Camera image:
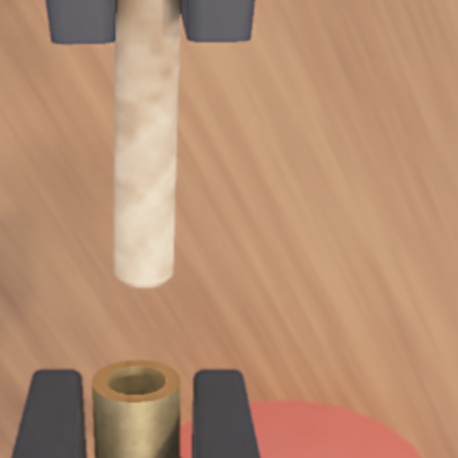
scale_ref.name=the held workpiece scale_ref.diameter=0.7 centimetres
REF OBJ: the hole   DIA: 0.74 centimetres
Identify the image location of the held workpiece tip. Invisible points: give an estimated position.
[143, 278]

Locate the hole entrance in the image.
[136, 380]

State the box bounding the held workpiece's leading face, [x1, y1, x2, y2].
[121, 270, 165, 287]

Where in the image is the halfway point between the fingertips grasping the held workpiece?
[149, 21]

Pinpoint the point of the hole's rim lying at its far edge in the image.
[136, 366]

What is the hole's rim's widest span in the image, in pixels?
60 px

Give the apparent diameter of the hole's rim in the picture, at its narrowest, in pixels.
28 px

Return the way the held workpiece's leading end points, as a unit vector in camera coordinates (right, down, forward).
[-0.02, 0.87, 0.48]

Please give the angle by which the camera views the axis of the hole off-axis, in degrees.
62°

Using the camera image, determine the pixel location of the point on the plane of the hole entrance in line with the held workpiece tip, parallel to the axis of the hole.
[145, 369]

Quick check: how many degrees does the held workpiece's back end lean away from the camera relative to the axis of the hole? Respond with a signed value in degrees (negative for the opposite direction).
0

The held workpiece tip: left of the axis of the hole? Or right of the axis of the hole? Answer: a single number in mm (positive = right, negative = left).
1

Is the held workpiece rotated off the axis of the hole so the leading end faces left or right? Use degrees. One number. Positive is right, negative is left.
-2

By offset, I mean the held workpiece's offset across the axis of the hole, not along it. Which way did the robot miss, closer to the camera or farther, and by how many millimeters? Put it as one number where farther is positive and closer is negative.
+3 mm
